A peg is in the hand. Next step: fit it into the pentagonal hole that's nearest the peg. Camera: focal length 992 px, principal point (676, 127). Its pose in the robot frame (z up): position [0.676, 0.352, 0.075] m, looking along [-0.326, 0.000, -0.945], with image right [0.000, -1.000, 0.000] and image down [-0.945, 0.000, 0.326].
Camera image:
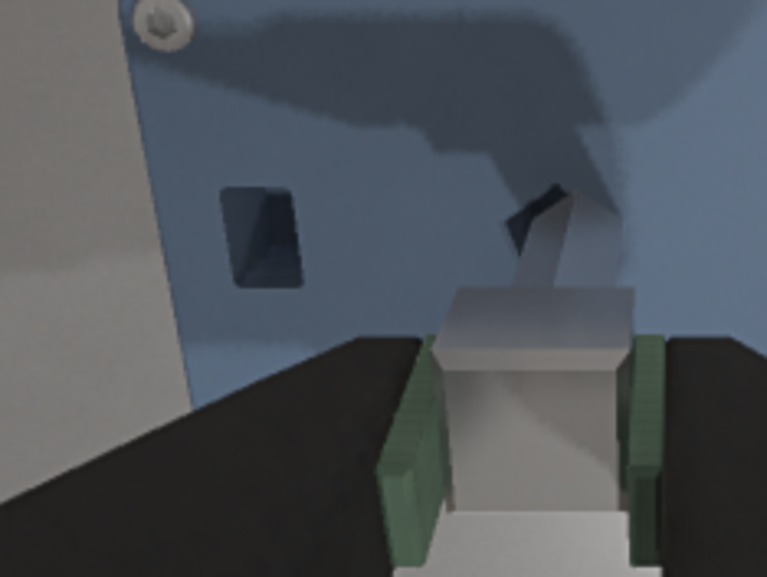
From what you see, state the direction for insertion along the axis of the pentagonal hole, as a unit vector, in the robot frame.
[0.00, 0.00, -1.00]
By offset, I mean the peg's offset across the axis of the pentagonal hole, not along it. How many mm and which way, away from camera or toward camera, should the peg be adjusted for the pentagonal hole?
1.3 mm away from the camera.
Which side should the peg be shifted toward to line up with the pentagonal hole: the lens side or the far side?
the far side
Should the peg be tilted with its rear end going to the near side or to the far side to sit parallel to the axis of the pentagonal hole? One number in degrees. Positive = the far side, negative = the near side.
0
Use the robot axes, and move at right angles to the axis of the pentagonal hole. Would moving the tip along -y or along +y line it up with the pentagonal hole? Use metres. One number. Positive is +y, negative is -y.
0.0023
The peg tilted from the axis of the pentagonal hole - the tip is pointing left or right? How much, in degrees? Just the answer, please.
0 degrees
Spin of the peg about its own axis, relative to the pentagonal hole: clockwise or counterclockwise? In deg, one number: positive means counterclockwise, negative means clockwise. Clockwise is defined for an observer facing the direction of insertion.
0
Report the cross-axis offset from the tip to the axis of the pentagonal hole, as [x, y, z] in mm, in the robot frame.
[-0.7, 2.3, 0.0]
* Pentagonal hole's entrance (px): (557, 238)
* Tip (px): (578, 233)
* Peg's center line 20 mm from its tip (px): (557, 331)
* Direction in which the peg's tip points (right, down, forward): [0.00, -0.32, 0.95]
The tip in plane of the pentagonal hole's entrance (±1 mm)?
Yes
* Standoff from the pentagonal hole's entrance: 0.0002 m
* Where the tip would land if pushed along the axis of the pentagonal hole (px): (578, 232)
